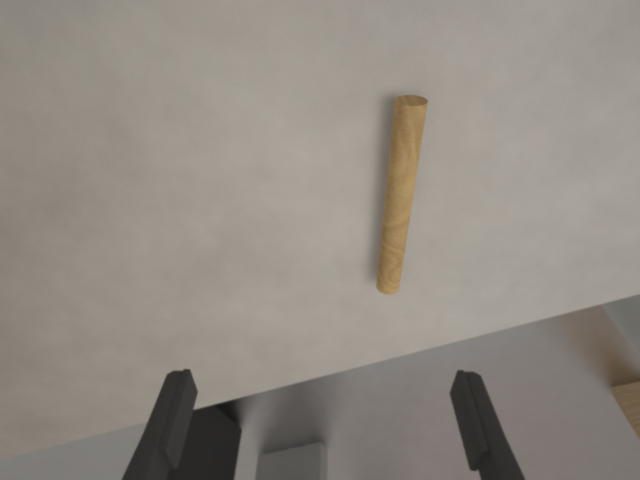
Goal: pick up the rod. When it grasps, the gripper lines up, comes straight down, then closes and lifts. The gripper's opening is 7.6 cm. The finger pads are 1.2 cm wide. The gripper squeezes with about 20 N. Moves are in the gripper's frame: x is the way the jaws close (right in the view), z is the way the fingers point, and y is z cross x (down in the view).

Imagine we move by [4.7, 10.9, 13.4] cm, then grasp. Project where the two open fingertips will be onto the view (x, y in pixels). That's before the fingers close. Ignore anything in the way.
[335, 301] and [441, 301]

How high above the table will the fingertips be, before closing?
0.8 cm

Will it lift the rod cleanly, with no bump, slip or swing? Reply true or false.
false

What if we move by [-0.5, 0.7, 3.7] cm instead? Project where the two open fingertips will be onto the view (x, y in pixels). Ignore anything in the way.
[210, 303] and [412, 303]

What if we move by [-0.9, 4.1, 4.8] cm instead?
[218, 336] and [387, 337]

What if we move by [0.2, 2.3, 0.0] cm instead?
[213, 419] and [444, 421]

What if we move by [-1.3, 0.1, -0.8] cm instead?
[141, 406] and [412, 408]

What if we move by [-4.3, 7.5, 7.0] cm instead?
[174, 344] and [314, 344]

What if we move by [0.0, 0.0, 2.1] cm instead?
[210, 323] and [436, 324]

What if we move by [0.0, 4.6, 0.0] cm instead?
[219, 451] and [428, 453]

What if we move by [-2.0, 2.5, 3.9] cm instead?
[182, 329] and [368, 330]
